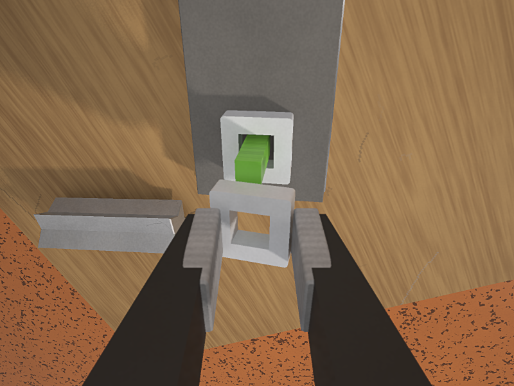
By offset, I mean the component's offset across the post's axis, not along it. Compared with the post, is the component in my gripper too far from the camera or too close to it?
It's too far from the camera.
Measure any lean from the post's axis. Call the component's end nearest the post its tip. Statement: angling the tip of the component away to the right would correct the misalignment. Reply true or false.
false
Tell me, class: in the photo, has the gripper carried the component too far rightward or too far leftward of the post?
It has carried it too far rightward.
